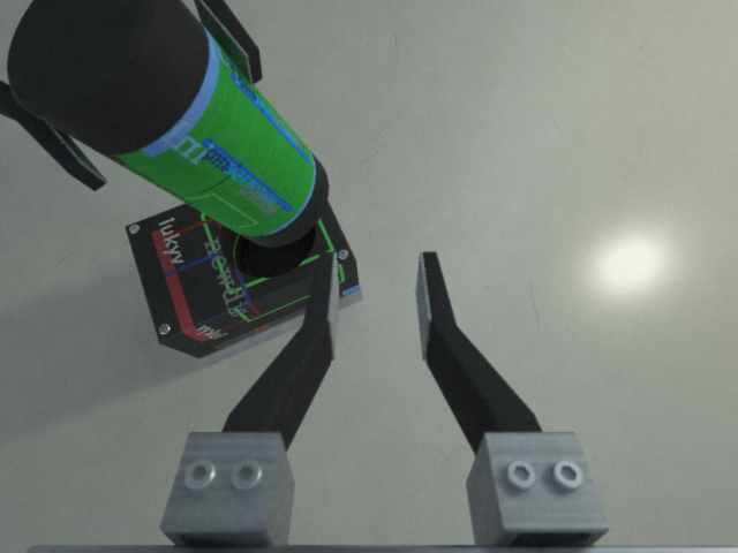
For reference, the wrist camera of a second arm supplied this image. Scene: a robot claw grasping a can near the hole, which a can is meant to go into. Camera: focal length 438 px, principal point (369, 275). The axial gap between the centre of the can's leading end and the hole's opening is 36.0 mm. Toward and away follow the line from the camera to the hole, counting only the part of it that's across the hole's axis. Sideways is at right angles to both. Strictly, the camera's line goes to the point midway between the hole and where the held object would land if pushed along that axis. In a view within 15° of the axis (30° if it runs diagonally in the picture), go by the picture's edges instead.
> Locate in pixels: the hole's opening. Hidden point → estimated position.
(268, 232)
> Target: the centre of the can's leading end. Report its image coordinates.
(282, 198)
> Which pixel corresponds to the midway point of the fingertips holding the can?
(175, 120)
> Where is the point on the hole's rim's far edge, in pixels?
(250, 194)
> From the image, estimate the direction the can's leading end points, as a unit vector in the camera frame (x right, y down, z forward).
[0.32, 0.26, 0.91]
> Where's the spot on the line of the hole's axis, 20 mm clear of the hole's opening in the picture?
(259, 216)
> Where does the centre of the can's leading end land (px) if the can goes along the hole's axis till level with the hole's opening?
(295, 230)
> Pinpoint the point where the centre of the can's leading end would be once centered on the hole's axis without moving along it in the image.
(250, 201)
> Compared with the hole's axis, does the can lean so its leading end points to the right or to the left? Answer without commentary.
Right
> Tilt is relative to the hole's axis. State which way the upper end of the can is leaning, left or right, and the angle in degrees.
Left, 17.4 degrees
